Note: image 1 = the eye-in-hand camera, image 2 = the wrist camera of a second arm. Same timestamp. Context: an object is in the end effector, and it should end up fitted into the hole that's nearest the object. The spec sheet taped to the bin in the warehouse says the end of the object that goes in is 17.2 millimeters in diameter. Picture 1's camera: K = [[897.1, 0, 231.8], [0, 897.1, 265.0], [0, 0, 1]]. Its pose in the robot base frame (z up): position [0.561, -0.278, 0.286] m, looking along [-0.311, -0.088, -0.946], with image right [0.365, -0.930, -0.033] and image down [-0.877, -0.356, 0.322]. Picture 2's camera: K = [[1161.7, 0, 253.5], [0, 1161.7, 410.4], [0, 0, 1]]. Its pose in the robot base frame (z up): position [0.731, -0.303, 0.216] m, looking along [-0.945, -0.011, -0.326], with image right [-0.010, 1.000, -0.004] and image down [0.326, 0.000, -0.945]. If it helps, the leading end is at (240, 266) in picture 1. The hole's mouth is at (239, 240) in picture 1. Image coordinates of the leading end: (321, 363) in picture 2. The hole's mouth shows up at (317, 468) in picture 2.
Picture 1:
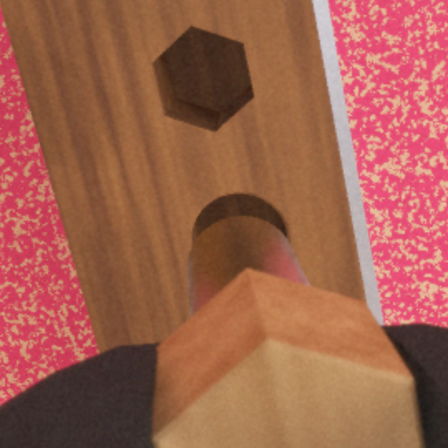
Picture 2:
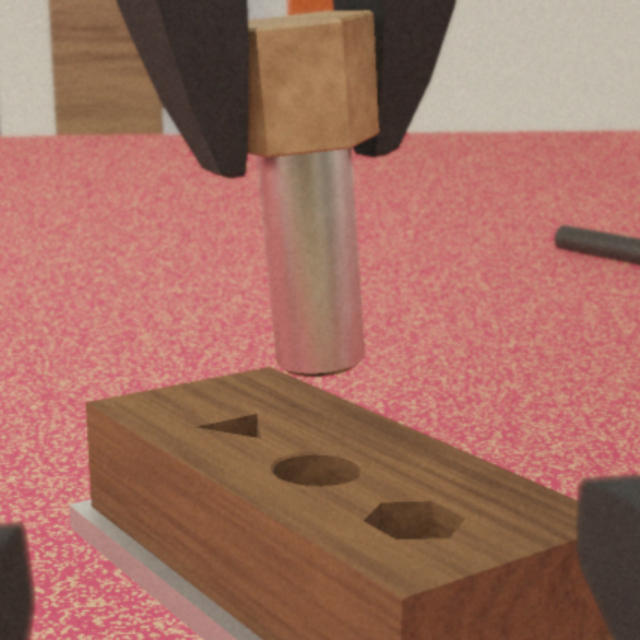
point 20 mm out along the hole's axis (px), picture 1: (236, 277)
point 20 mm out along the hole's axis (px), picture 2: (318, 373)
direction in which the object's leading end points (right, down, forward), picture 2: [0.10, 0.92, 0.37]
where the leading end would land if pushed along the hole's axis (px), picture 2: (319, 473)
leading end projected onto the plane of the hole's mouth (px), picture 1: (243, 225)
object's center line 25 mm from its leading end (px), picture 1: (256, 324)
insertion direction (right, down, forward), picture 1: [0.03, -0.32, 0.95]
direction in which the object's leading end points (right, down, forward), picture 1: [-0.08, -0.31, 0.95]
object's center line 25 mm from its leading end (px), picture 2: (310, 236)

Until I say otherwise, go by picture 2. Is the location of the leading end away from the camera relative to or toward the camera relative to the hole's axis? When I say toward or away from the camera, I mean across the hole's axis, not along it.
toward

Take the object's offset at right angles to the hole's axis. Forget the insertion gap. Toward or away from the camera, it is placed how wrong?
Too much toward the camera

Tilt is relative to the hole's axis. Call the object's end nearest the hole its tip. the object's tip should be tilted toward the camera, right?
yes

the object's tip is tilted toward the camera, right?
no
